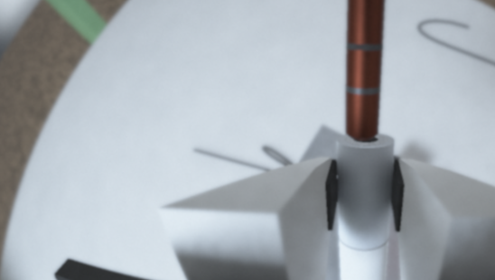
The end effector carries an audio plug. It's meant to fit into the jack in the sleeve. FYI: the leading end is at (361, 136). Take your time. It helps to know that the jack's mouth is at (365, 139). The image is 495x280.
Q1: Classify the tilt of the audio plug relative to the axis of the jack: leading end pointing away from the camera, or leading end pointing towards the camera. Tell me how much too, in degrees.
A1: 7° away
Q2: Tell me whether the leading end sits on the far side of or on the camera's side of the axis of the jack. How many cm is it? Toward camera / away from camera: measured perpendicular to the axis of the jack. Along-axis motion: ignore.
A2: 2.42 cm to the camera's side
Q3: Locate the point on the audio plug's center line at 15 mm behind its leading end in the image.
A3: (364, 57)
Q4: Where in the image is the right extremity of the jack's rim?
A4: (378, 139)
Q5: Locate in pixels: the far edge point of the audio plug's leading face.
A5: (361, 132)
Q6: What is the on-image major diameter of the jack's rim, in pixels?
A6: 25
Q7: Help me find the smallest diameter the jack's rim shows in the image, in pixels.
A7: 7
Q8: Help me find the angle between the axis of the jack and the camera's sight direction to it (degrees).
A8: 74
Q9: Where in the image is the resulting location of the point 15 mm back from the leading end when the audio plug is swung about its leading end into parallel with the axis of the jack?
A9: (363, 56)
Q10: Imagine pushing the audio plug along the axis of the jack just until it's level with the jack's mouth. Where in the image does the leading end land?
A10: (361, 173)
